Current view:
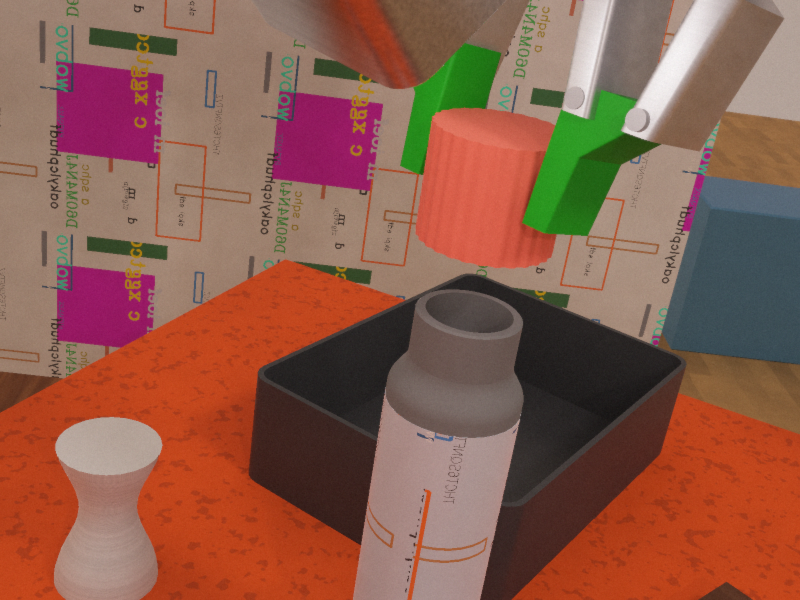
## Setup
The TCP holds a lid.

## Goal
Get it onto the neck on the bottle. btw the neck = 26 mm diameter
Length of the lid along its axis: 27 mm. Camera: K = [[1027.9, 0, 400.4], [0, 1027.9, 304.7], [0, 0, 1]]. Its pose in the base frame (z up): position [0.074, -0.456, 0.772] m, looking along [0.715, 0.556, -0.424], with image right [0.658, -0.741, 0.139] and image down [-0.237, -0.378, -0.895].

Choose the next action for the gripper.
It's lined up and straight, so push it straight on.
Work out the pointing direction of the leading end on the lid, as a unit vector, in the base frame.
[0.00, 0.00, -1.00]
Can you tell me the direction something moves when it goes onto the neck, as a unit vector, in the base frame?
[0.00, 0.00, -1.00]
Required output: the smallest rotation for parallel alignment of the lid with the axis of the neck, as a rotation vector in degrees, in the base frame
[0, 0, 0]
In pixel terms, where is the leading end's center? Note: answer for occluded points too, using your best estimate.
(483, 239)
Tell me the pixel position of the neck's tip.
(469, 312)
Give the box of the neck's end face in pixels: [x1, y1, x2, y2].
[418, 289, 521, 336]
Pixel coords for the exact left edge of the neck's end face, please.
(418, 302)
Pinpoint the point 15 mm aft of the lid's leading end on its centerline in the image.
(495, 178)
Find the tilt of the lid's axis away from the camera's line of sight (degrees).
69 degrees
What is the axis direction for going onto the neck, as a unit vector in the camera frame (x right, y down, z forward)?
[-0.14, 0.89, 0.42]
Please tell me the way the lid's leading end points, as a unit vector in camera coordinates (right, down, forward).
[-0.14, 0.90, 0.42]
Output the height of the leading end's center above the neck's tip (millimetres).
18.6 mm
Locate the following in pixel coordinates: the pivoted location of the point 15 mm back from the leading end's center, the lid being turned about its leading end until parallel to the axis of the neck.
(495, 178)
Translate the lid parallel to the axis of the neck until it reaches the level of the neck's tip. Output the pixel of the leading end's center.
(470, 311)
